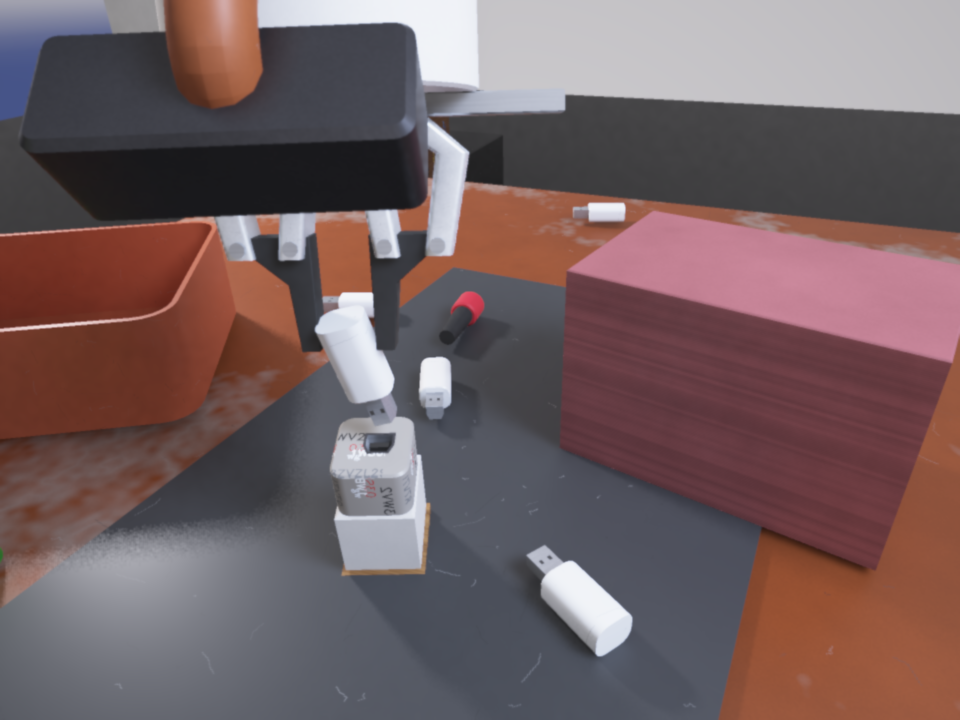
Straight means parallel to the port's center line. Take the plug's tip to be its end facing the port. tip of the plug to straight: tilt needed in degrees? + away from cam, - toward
+4°

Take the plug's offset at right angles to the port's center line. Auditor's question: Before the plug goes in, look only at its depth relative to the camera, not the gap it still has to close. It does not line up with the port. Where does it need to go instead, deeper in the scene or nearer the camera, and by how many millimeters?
Nearer the camera, 2.1 mm

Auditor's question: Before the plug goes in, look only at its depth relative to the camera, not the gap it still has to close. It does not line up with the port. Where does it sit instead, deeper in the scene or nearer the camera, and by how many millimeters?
Deeper in the scene, 2.1 mm

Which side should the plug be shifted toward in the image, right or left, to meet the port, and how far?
Left, 3.1 mm

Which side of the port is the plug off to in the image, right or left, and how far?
Right, 3.1 mm

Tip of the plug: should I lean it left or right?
Left.
